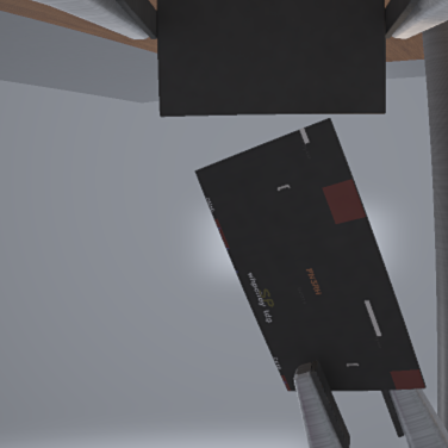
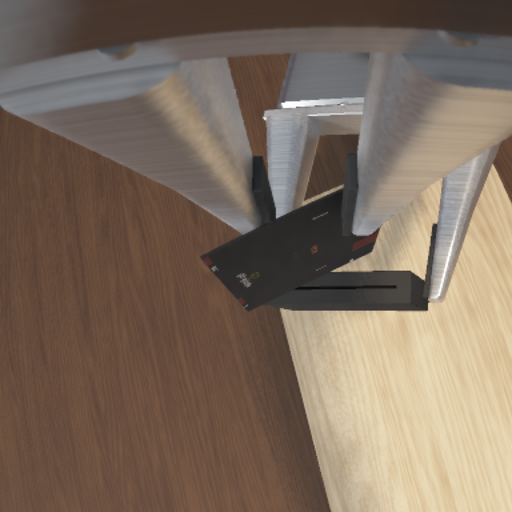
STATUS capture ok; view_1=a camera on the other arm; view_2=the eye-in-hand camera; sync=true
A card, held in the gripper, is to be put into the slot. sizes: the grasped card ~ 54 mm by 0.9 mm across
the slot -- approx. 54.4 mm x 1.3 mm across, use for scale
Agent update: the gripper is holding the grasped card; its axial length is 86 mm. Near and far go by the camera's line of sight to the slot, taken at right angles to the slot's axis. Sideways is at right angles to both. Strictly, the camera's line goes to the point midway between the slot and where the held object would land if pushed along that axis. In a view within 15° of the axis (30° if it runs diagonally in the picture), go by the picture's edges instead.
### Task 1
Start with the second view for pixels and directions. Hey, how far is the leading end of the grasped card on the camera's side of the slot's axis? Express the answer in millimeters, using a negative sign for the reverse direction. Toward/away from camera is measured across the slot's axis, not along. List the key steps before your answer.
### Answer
The second view: tip at (309, 280), slot at (330, 287)
The first view: tip at (254, 146), slot at (272, 113)
Let g be the gap along the axis, d the offset away from the second view's camera, and s the offset downward in the second view
s ≈ -0.2 mm
In the second view it looks 8.6 mm out along the axis: 0.36 g + 0.93 d = 8.6
In the first view it looks 9.8 mm out along the axis: 1.0 g + 0.01 d - 0.07 s = 9.8
Solving: g = 9.7 mm, d = 5.5 mm
Answer: -5.5

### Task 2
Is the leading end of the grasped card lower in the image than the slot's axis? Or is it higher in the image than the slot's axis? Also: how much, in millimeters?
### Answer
0.2 mm higher

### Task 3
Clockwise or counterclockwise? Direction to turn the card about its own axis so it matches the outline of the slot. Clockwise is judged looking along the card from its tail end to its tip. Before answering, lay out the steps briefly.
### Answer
Across its tip, its midline runs from (250, 309) to (368, 252)
Matched to the slot, that would run from (244, 278) to (375, 283)
So it's rolled about 29° counterclockwise
Answer: clockwise

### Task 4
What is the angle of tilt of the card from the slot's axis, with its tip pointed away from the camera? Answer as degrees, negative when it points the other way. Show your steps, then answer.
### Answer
Tip at (309, 280)
50 mm back along its center line: (306, 246)
If it were straight, that would be at (248, 260)
The difference has a component of 45.3 px towards the camera
At about 2.9 px/mm, that's 45.3 / 2.9 = 15.6 mm
Its tail end leans asin(15.6 / 50) = 18° that way, so its tip points away from the camera
Answer: 18

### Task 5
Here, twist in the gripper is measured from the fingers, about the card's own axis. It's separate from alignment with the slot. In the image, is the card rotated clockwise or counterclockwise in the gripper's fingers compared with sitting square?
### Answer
counterclockwise

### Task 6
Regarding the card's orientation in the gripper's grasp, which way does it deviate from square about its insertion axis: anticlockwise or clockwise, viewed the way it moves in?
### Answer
Anticlockwise
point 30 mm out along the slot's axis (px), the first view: (274, 211)
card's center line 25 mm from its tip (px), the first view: (285, 224)
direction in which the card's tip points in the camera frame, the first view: [-0.36, -0.93, -0.07]
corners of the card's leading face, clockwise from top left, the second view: (250, 308), (367, 251), (368, 253), (251, 310)
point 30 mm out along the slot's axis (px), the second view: (301, 278)
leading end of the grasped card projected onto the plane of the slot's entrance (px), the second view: (319, 283)
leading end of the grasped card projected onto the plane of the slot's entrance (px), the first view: (254, 113)
